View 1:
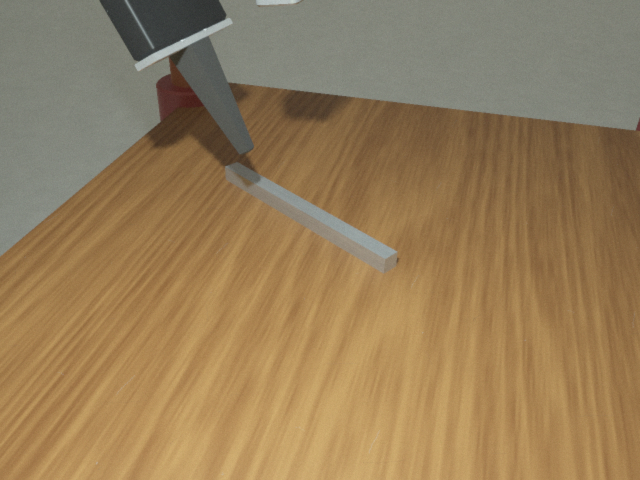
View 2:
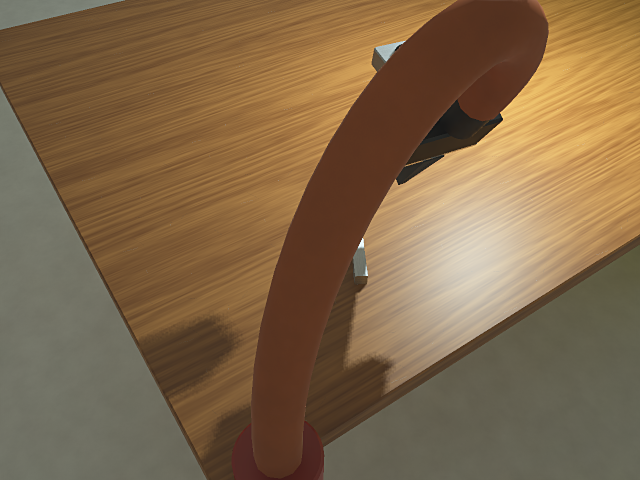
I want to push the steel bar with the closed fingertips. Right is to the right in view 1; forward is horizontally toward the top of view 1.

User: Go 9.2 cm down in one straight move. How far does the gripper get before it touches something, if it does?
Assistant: About 8.3 cm
